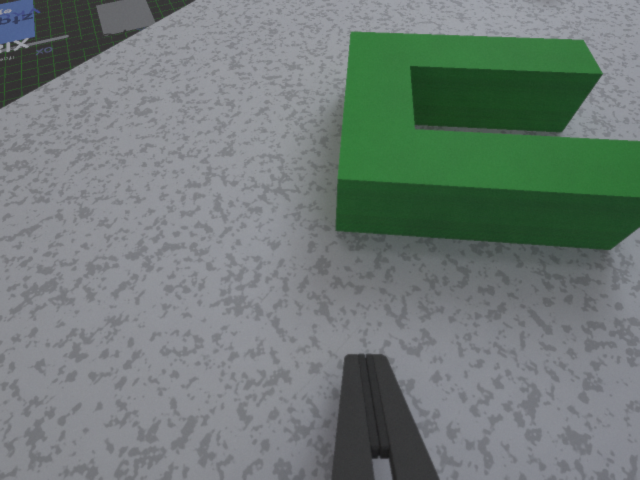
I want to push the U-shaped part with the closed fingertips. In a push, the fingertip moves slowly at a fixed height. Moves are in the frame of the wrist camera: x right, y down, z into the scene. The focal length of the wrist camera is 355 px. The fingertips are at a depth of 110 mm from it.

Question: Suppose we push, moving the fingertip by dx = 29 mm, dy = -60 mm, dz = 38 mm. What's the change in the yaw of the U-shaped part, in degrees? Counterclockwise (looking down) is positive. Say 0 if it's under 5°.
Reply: 0
